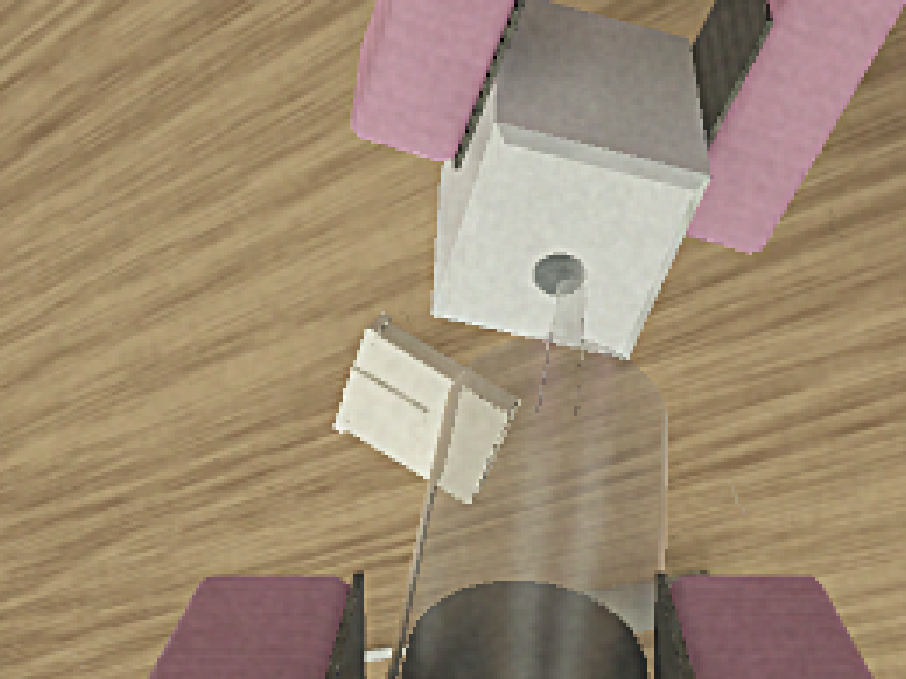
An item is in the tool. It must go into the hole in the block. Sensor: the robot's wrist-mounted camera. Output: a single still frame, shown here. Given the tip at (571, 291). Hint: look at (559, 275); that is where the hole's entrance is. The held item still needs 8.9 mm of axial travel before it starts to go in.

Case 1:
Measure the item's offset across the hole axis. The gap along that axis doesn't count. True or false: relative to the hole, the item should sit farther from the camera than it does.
True
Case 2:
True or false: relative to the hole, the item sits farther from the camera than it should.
False
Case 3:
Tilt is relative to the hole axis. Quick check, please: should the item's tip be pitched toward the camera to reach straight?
Yes
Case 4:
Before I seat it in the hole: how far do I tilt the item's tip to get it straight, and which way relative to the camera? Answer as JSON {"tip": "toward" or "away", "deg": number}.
{"tip": "toward", "deg": 5}
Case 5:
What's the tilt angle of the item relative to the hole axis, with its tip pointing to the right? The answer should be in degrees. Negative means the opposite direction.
5
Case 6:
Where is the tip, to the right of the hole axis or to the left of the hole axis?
right
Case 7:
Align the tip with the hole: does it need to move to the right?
no
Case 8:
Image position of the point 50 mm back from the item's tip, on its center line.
(529, 638)
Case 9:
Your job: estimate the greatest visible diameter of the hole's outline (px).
53 px
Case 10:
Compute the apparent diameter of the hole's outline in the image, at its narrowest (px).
42 px
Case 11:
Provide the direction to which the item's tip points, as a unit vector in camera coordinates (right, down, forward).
[0.11, -0.62, 0.78]
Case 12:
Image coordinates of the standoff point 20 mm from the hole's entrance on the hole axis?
(562, 396)
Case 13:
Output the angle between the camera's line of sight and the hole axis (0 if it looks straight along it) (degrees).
37°
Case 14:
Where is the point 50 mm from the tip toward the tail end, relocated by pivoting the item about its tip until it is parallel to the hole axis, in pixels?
(587, 675)
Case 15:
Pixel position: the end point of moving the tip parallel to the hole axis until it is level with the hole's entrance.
(569, 240)
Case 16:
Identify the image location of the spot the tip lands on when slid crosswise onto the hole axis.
(560, 326)
